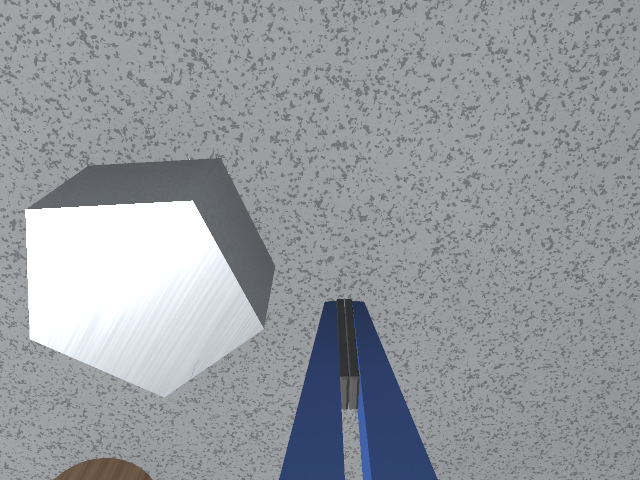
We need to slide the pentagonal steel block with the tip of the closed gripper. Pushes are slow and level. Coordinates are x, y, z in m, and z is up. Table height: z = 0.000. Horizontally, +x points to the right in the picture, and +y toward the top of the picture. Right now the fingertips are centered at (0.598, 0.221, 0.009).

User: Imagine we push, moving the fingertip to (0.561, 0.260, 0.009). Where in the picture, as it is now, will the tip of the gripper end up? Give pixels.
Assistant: (193, 181)

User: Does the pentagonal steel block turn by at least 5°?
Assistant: Yes.

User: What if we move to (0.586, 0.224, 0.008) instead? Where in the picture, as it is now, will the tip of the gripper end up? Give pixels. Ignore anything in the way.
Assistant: (299, 303)

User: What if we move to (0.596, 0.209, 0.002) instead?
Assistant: (334, 332)
